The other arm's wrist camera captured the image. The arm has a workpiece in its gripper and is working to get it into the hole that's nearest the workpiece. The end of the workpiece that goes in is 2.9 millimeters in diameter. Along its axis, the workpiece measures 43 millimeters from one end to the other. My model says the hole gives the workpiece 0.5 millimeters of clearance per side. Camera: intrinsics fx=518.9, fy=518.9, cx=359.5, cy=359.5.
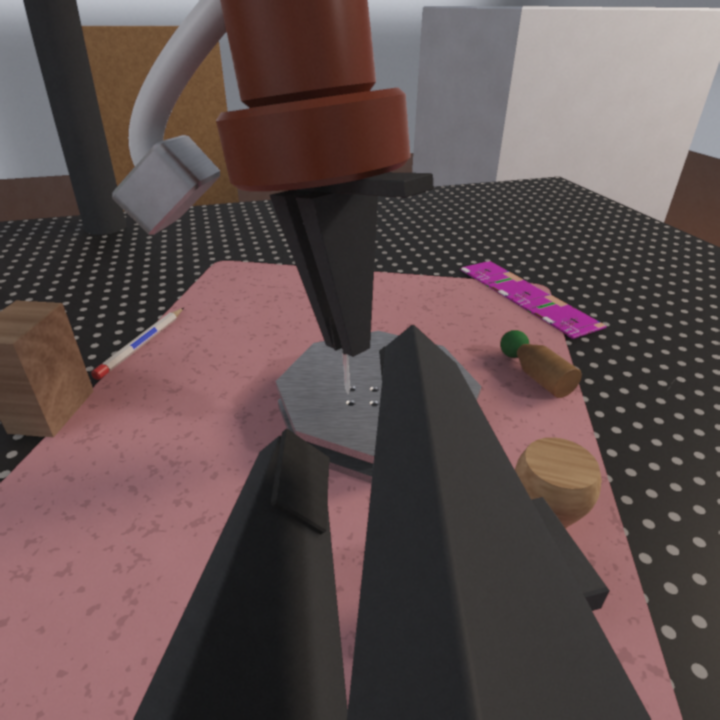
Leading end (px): (348, 394)
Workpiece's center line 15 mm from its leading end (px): (346, 372)
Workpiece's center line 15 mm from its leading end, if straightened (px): (347, 372)
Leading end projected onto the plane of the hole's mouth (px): (348, 404)

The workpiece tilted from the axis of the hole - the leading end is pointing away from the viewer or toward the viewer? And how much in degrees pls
0°

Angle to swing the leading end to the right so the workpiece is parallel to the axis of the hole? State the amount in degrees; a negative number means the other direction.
-3

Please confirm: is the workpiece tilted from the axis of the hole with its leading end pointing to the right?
Yes
